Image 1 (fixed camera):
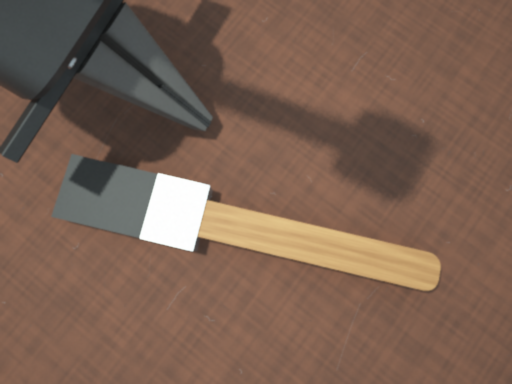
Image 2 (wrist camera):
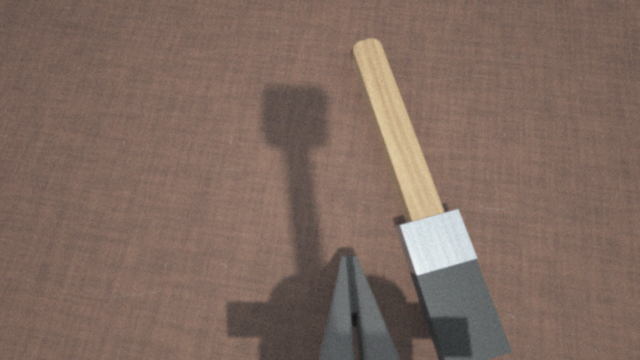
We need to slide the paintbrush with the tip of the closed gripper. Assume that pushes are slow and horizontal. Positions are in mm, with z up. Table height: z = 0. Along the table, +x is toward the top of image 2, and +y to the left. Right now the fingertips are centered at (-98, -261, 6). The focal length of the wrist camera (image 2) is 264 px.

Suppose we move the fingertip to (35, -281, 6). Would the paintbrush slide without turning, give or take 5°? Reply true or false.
false
